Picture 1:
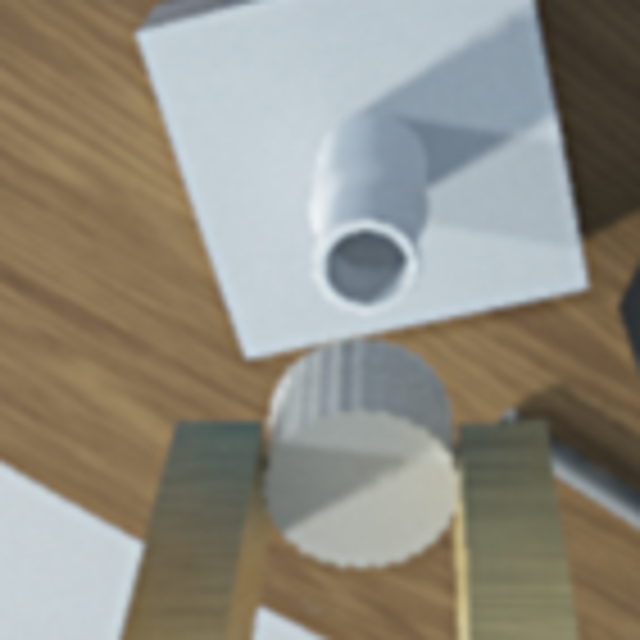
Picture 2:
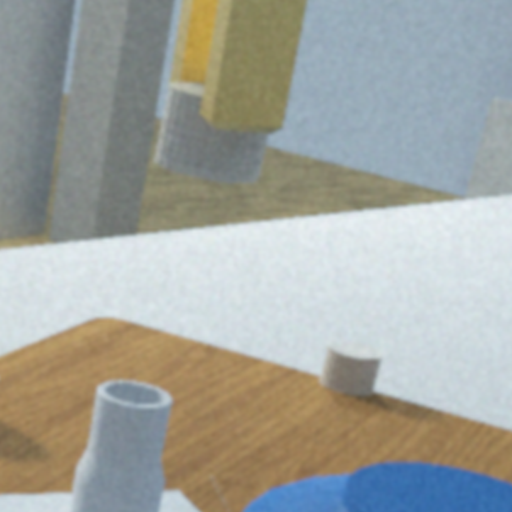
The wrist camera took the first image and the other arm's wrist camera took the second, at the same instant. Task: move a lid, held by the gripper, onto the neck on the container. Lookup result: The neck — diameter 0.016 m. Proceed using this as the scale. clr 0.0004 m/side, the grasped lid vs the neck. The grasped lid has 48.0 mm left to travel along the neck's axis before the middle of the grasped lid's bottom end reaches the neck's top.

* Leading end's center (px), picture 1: (361, 416)
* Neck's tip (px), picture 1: (366, 268)
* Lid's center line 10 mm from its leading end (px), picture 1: (361, 467)
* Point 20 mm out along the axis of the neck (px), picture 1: (363, 336)
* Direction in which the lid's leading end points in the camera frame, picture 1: [-0.03, -0.47, 0.88]
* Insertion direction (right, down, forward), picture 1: [-0.01, -0.49, 0.87]
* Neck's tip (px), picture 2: (134, 393)
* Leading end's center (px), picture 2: (206, 169)
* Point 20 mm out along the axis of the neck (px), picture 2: (150, 303)
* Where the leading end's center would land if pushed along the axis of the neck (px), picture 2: (163, 397)
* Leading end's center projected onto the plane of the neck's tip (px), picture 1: (370, 230)
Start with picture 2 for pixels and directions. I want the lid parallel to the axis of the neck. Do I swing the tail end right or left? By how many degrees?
2° left
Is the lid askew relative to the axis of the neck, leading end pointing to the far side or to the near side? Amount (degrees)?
1° to the far side
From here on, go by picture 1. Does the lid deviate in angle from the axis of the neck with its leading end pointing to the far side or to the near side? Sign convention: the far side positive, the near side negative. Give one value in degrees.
+2
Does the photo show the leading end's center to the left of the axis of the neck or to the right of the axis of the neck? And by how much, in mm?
0.2 mm right
